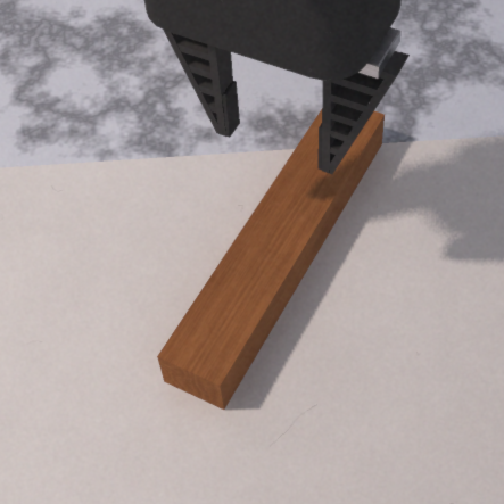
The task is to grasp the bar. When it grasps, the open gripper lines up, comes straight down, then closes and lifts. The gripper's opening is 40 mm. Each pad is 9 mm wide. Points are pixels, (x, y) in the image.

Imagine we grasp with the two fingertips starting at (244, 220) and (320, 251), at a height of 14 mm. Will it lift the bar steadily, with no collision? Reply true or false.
true
